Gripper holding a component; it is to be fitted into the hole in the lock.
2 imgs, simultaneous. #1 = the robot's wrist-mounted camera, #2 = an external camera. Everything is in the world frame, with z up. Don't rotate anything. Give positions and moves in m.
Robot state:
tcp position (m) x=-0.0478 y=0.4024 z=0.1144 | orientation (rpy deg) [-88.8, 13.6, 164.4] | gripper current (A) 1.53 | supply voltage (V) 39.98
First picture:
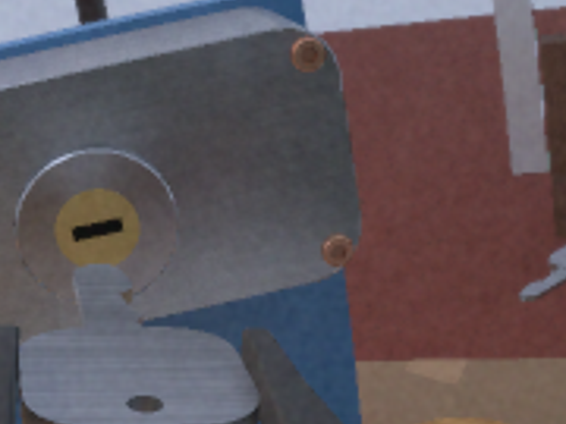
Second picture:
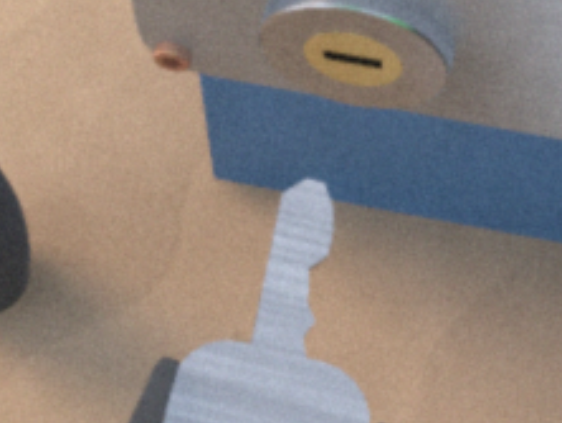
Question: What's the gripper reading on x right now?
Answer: -0.0478
